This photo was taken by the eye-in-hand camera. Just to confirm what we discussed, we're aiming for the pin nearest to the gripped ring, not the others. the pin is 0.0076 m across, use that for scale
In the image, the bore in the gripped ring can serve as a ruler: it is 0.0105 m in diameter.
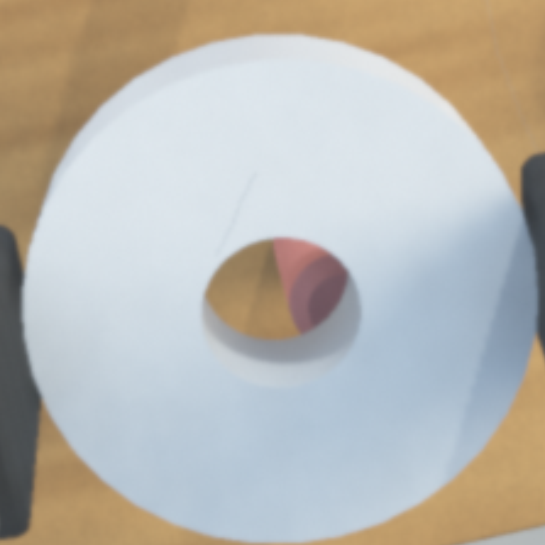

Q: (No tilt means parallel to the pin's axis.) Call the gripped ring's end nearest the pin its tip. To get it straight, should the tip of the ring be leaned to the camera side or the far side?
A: Lean it 3° to the far side.
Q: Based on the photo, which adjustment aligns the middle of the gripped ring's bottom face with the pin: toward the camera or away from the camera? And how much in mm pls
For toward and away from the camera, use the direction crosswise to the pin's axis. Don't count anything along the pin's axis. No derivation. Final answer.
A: 5.1 mm away
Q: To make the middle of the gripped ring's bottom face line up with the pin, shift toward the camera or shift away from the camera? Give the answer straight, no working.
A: away
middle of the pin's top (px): (342,307)
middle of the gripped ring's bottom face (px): (274,270)
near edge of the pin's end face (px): (332,275)
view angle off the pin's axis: 18°
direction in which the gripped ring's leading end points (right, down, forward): [-0.02, -0.31, 0.95]
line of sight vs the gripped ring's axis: 19°
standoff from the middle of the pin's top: 3.2 mm
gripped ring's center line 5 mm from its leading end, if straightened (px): (279,290)
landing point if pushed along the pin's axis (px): (271,258)
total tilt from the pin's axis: 4°
